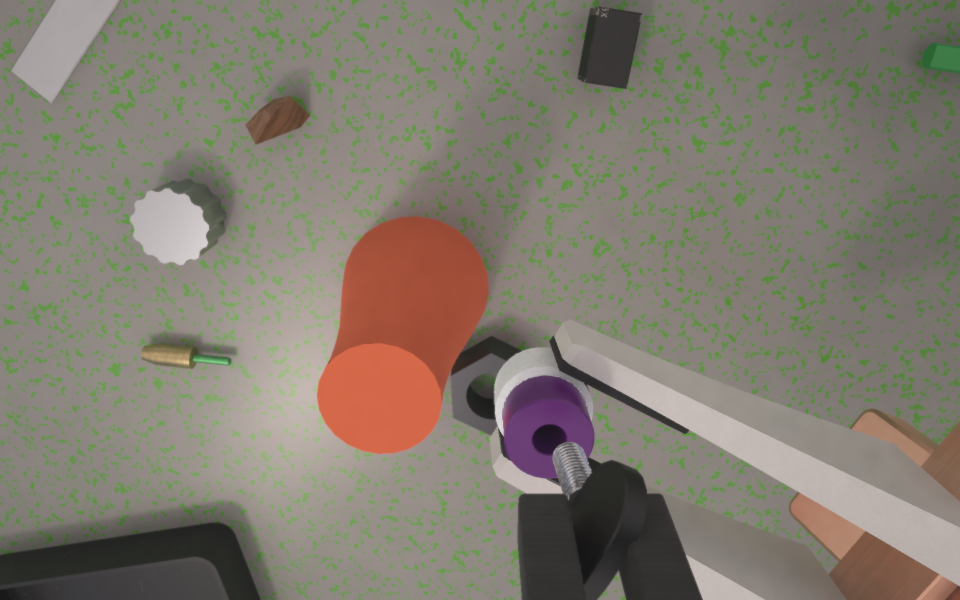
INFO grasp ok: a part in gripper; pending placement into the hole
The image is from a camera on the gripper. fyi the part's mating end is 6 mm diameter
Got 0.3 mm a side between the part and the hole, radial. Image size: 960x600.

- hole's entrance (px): [549, 440]
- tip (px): [568, 455]
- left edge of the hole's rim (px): [532, 443]
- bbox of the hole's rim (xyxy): [532, 424, 566, 455]
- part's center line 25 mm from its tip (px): [600, 546]
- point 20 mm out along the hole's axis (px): [560, 499]
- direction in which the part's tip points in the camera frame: [-0.07, -0.33, 0.94]
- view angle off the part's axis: 34°
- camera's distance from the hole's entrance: 14.1 cm
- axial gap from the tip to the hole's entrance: 9 mm
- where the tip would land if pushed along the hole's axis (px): [562, 430]
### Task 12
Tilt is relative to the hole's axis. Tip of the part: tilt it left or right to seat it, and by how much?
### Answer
Right by 4°
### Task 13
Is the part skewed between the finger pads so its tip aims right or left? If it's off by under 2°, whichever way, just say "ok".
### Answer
left
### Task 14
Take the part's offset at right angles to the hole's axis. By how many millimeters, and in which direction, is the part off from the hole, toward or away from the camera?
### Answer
1 mm toward the camera
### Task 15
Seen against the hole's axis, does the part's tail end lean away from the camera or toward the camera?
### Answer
away
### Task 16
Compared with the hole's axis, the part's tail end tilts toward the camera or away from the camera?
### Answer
away
